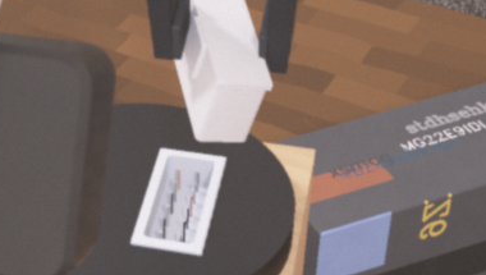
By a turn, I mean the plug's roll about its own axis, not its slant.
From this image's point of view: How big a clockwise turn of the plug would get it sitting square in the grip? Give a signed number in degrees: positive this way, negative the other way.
+22.3
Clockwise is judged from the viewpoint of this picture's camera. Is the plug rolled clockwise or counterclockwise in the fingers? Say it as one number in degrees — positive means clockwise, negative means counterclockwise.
-22.3
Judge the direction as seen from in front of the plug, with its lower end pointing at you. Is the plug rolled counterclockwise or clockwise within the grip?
clockwise
